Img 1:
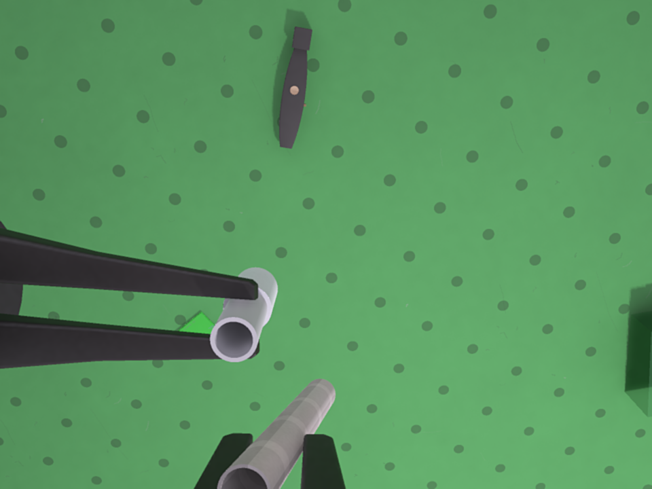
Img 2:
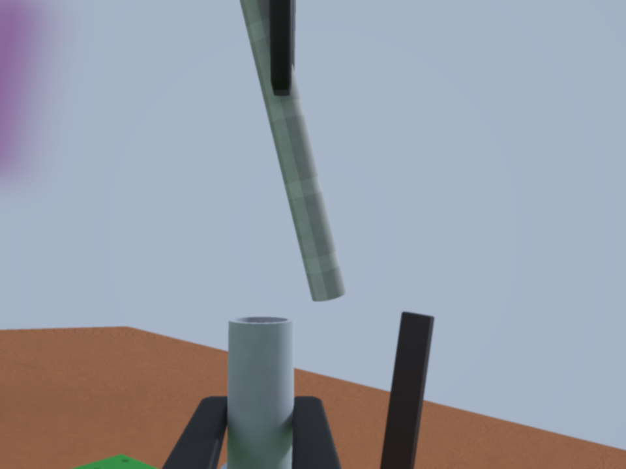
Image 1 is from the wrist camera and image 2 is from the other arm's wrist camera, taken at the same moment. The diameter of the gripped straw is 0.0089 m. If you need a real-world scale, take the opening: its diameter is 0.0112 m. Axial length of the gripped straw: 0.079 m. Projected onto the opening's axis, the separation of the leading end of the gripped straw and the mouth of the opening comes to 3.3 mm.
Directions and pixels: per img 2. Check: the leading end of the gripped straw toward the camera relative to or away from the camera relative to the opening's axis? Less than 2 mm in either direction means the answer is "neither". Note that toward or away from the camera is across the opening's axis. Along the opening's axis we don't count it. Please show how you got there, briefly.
Img 2: tip at (329, 296), opening at (261, 319)
Img 1: tip at (320, 394), opening at (233, 339)
Let g be the gap along the axis, d the offset away from img 2's camera, and s the offset to the right in img 2
s ≈ 15.6 mm
In img 2 it looks 5.9 mm out along the axis: 0.99 g + 0.11 d - 0.01 s = 5.9
In img 1 it looks 29.3 mm across the axis (right is positive): 0.91 d + 0.41 s = 29.3
Solving: g = 3.3 mm, d = 25.2 mm
Final answer: away
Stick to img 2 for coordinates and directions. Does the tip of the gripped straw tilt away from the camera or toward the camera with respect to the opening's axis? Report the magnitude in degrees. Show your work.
If it were straight, the gripped straw would be seen about 86° from end-on
It's seen about 77° from end-on
Its rear end leans 86 - 77 = 9° toward the camera, so its tip points away from the camera
Final answer: 9° away
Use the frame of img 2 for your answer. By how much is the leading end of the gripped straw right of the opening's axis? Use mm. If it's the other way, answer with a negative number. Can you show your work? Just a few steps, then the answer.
Tip at (329, 296), opening at (261, 319)
Gap along the axis ≈ 3.3 mm
Pushed straight in, it lands at (328, 308)
Its miss has a component of 66.7 px right
Scale that way ≈ 4.28 px/mm
Offset = 66.7 / 4.28 = 15.6 mm
Final answer: 15.6
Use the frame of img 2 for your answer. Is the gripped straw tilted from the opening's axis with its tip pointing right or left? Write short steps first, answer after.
Tip at (329, 296)
50 mm back along its center line: (282, 102)
If it were straight, that would be at (330, 103)
The difference has a component of 47.5 px left
At about 3.95 px/mm, that's 47.5 / 3.95 = 12.0 mm
Its rear end leans asin(12.0 / 50) = 14° that way, so its tip points right
Final answer: right
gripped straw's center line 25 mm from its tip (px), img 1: (305, 413)
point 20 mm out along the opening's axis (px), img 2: (262, 225)
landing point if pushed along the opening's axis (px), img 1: (320, 389)
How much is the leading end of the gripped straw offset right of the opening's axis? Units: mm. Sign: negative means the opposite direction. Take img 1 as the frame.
27.7
